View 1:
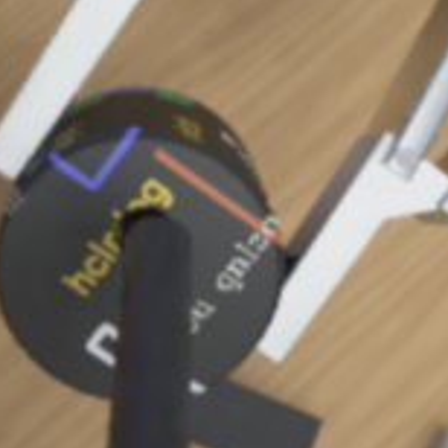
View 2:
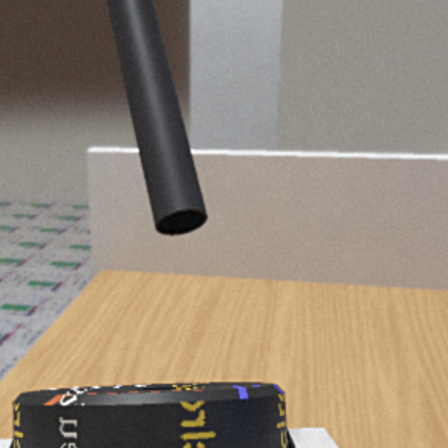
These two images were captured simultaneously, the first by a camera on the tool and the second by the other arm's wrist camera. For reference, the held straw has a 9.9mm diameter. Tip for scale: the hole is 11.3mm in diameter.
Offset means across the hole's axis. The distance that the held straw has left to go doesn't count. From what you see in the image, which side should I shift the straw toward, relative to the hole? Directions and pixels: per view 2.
The left

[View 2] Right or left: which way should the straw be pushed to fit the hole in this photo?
It should be pushed to the left.

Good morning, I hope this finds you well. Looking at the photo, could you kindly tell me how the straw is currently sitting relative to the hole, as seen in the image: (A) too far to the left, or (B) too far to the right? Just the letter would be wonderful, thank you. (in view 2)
B

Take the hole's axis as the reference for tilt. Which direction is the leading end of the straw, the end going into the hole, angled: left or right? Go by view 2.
right

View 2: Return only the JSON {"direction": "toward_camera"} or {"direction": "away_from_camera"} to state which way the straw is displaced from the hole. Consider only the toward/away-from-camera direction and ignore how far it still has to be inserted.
{"direction": "toward_camera"}

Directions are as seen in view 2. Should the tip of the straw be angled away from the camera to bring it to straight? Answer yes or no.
yes
